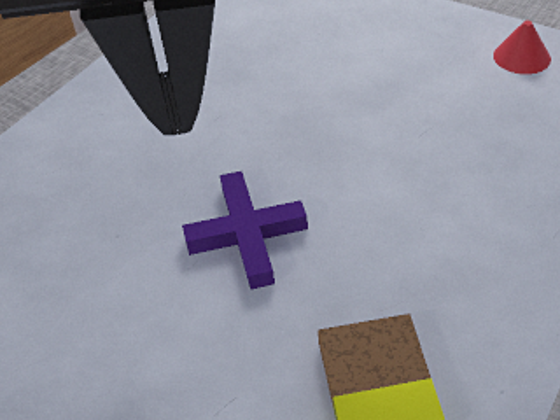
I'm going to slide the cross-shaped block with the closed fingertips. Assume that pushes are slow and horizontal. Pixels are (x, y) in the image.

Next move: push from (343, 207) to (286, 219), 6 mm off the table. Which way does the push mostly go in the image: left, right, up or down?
left

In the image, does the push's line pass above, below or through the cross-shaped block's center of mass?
Through it

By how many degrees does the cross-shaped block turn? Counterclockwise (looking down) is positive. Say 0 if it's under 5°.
0
